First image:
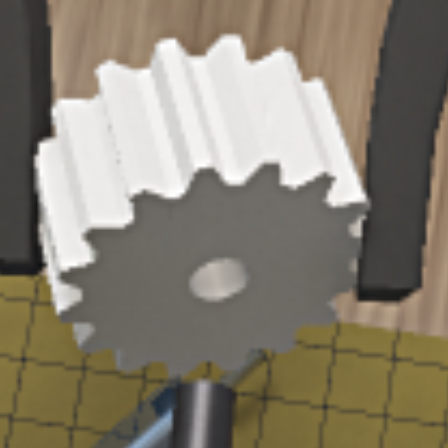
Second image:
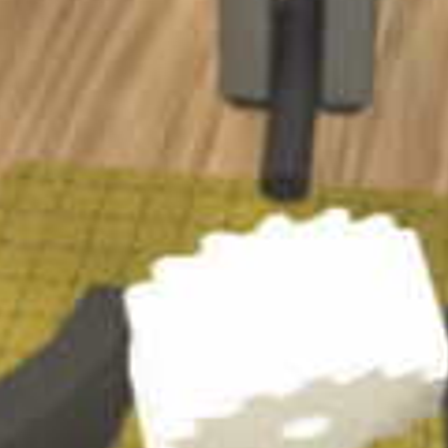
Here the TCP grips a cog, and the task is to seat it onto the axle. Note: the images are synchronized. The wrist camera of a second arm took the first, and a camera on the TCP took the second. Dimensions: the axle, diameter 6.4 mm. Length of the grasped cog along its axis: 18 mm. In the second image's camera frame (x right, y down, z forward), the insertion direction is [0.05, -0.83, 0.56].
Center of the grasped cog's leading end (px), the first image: (219, 279)
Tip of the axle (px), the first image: (205, 392)
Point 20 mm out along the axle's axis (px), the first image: (222, 219)
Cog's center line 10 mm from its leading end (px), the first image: (199, 209)
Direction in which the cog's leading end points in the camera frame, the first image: [0.24, 0.85, -0.47]
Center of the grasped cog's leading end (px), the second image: (271, 285)
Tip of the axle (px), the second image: (284, 188)
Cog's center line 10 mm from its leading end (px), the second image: (292, 364)
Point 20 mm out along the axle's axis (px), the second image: (268, 326)
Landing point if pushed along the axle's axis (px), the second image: (282, 194)
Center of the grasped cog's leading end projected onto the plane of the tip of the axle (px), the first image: (208, 397)
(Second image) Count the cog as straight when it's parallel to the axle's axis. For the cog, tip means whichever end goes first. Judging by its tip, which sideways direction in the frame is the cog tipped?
Left
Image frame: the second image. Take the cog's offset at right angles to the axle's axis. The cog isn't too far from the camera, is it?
Yes, it is.
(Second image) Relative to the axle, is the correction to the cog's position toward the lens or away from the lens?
Toward the lens
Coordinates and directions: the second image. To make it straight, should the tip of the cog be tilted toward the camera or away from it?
The tip should be tilted 10° away from the camera.
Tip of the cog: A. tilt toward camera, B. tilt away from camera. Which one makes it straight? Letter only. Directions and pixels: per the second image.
B
